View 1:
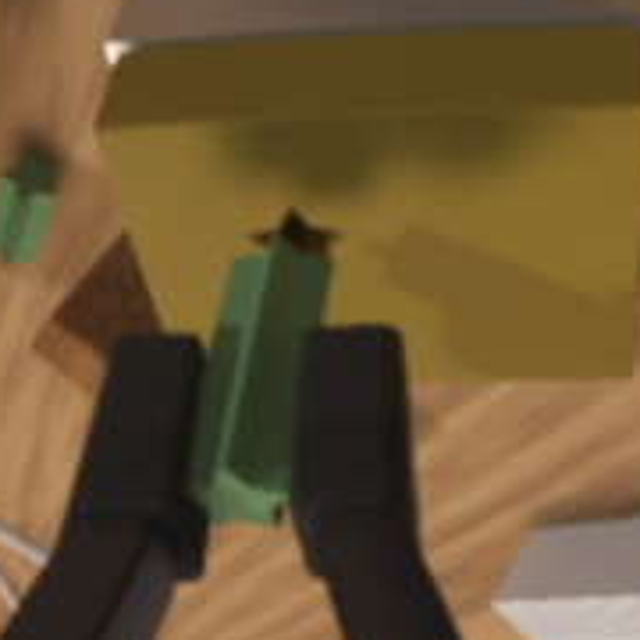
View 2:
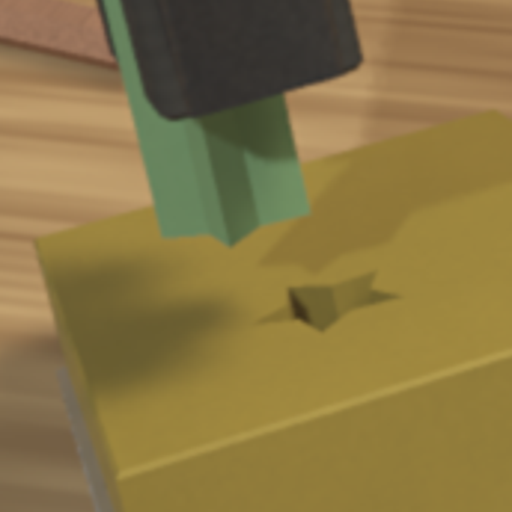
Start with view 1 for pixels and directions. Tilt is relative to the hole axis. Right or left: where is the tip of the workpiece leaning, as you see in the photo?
right
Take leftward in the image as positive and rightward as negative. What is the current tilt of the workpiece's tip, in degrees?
-4°
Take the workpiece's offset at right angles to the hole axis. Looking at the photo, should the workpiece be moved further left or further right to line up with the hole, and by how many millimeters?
Further right, 1.1 mm
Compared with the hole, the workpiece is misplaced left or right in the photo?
Left
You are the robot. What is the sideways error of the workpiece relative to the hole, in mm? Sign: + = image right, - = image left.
-1.1 mm
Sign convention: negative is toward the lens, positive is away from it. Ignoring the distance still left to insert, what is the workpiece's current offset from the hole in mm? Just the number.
-5.1
